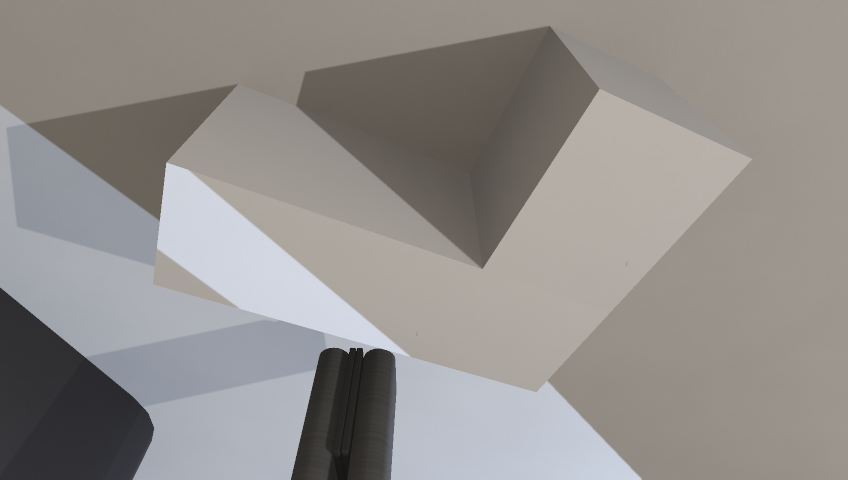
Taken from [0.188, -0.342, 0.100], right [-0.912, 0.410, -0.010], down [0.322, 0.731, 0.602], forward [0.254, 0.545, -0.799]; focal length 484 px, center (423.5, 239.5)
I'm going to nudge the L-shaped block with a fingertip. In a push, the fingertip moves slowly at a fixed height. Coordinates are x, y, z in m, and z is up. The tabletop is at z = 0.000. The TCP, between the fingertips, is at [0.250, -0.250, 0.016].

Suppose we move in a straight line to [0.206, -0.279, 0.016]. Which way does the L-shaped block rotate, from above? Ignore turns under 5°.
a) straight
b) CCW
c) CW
b

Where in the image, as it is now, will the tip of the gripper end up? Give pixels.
[468, 246]
